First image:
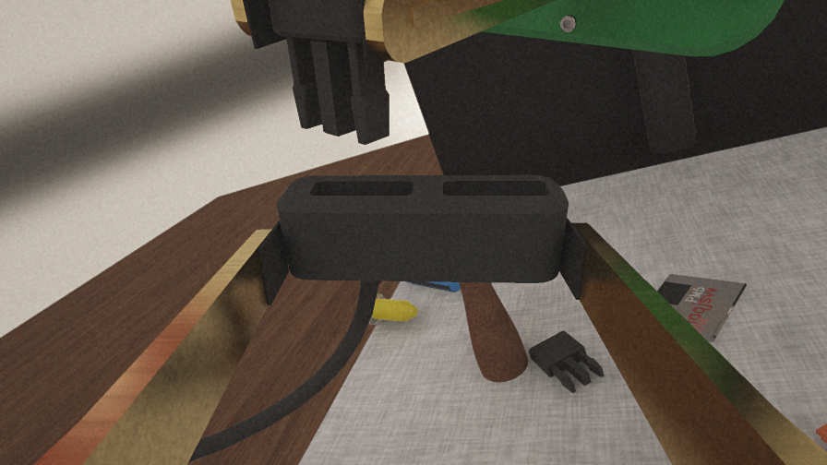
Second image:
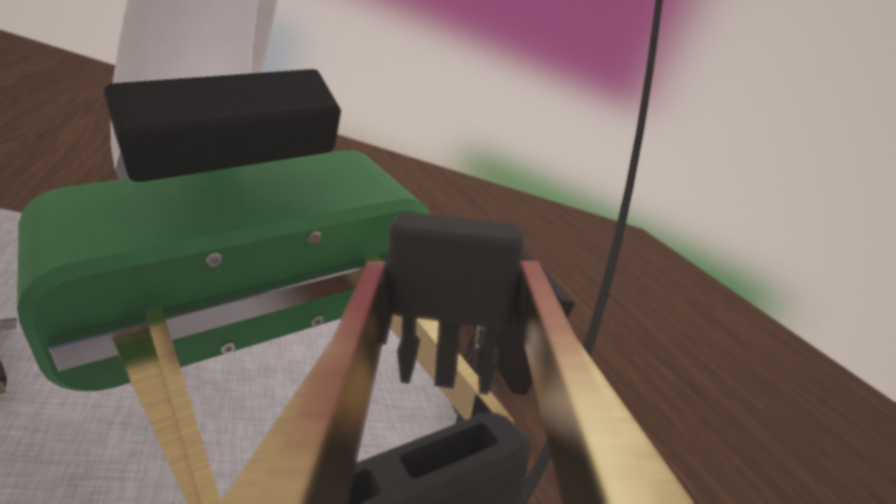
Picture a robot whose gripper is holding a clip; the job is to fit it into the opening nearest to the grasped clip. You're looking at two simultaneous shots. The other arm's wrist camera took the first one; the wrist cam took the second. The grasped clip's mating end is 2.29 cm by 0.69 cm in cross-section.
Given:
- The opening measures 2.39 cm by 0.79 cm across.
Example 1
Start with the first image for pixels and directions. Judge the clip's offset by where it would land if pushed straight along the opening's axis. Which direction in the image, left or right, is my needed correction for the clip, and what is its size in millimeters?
Right, 3 mm

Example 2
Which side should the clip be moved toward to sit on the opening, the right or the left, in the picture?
right

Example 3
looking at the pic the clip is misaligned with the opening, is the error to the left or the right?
to the left

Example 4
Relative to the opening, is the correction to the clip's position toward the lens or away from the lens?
Away from the lens
